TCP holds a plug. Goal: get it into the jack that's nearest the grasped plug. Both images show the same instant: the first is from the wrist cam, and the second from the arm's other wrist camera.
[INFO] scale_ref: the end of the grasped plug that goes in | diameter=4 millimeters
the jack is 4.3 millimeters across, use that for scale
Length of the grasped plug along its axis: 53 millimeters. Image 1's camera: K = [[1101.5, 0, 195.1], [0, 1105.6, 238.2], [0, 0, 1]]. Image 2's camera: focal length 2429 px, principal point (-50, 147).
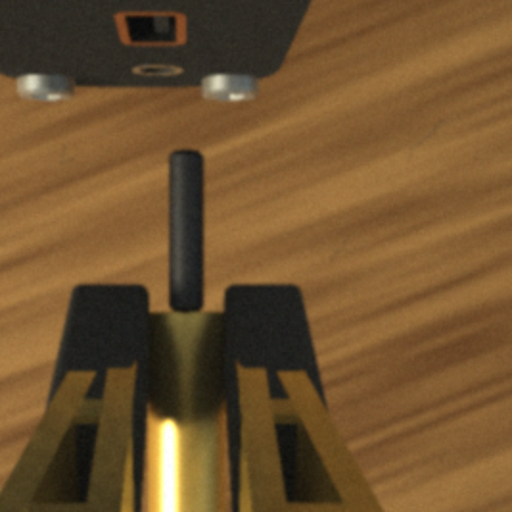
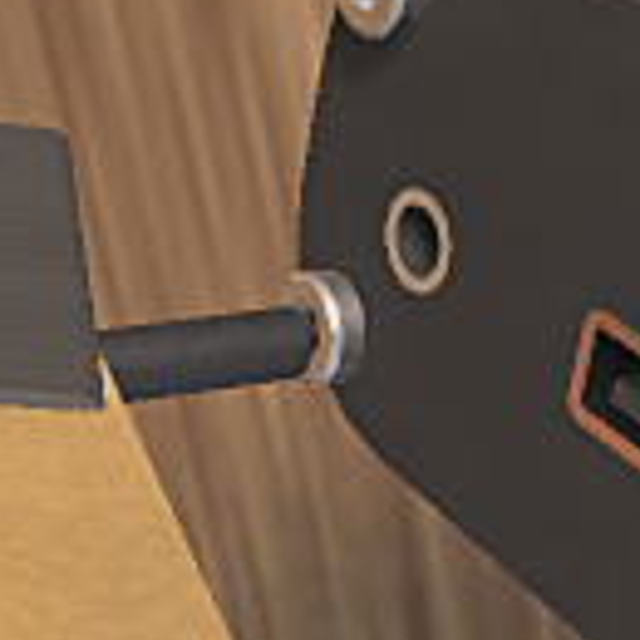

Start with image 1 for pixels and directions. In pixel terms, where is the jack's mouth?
(157, 70)
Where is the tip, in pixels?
(186, 150)
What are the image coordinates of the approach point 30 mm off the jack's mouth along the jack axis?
(157, 330)
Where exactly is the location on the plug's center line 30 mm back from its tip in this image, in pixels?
(186, 419)
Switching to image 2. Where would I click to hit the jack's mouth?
(418, 240)
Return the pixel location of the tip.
(299, 341)
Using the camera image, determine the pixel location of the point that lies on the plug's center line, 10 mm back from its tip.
(140, 362)
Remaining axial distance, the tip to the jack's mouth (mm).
9.8 mm
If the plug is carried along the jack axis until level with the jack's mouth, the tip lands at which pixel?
(446, 321)
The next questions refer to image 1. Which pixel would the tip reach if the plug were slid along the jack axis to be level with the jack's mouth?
(186, 64)
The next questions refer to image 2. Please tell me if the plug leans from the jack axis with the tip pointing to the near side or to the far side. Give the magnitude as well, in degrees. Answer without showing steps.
0°
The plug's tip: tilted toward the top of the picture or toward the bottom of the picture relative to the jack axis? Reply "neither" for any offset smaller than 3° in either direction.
neither
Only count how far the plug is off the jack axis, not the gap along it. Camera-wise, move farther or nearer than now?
Farther
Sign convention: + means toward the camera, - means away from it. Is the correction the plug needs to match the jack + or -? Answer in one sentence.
The correction is -.
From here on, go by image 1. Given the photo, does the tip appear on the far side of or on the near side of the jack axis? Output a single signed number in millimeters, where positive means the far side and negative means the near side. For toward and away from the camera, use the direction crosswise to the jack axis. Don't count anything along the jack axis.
-3.8
